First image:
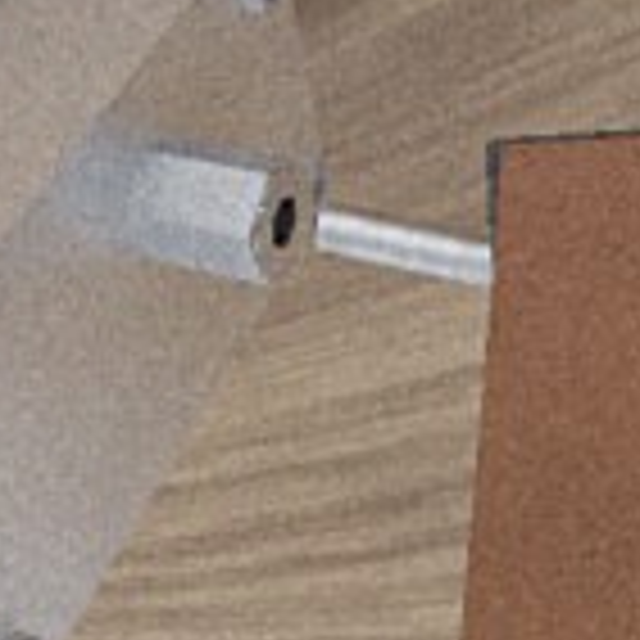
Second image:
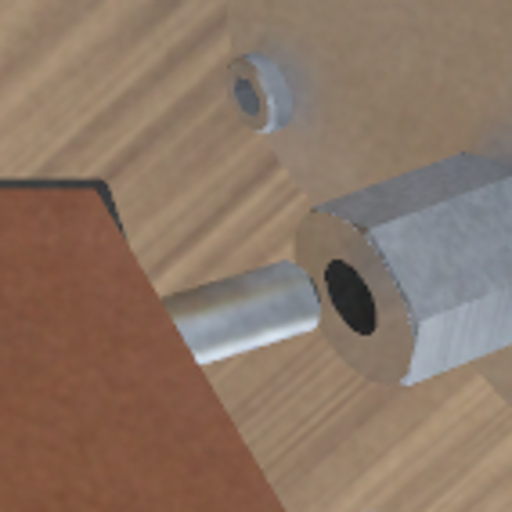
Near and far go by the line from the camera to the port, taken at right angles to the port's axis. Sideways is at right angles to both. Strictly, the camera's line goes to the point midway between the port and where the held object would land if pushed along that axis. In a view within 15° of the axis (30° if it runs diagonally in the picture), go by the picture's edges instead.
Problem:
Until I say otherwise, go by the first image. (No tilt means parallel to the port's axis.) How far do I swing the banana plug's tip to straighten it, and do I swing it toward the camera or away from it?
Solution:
3°, away from the camera

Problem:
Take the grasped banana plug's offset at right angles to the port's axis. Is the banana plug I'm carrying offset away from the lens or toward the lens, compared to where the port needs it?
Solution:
It's offset away from the lens.

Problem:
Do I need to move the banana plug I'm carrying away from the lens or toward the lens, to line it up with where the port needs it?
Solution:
I need to move it toward the lens.

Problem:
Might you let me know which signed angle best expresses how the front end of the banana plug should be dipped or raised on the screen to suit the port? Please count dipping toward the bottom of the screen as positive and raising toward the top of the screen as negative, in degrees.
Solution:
+2°

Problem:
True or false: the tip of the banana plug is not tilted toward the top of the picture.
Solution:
False
